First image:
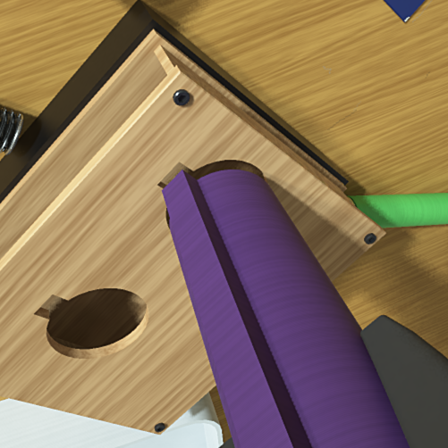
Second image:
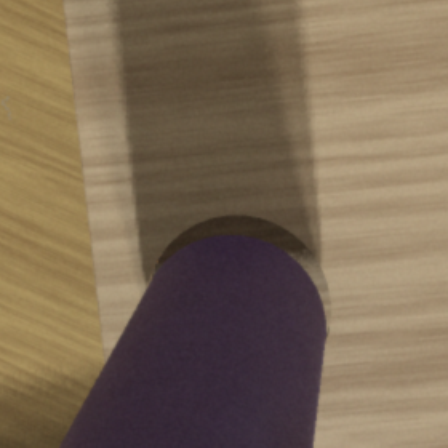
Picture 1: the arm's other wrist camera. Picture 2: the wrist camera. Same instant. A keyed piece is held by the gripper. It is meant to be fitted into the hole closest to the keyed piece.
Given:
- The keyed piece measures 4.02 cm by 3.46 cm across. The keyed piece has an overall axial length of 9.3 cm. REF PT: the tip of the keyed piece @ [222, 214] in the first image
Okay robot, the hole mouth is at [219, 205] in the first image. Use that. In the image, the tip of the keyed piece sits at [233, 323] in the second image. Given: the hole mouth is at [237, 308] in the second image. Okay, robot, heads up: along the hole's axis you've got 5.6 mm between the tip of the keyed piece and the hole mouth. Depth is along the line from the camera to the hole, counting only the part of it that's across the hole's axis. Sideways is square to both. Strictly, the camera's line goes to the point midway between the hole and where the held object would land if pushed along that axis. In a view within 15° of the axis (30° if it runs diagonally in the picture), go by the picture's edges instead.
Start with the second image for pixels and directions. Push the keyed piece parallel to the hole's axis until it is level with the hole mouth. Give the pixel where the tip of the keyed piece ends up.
[237, 315]
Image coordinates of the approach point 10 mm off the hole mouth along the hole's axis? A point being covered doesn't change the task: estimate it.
[230, 323]
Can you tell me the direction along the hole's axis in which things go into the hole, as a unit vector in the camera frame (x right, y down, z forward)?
[0.06, -0.01, 1.00]
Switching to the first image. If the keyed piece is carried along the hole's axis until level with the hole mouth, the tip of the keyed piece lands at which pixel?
[216, 203]
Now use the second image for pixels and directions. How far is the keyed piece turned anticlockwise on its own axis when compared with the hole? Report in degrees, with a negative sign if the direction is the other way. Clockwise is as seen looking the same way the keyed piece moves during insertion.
-1
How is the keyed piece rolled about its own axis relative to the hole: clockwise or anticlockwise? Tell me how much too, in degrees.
Clockwise, 1°
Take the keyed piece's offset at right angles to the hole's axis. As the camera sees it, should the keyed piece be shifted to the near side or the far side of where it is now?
the near side
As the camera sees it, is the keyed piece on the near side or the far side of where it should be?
the far side
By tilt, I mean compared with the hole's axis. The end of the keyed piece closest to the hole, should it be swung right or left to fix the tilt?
It should be swung right.
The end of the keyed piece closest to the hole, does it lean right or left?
It leans left.
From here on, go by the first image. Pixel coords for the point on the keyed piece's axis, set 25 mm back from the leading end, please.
[247, 269]
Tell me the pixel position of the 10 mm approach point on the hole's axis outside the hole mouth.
[229, 225]
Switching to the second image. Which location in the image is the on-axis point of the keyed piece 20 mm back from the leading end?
[219, 367]
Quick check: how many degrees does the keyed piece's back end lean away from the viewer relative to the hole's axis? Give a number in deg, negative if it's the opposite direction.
5
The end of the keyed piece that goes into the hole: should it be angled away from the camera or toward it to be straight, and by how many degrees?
Away from the camera, 5°
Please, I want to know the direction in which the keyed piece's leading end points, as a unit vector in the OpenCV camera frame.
[0.06, -0.10, 0.99]
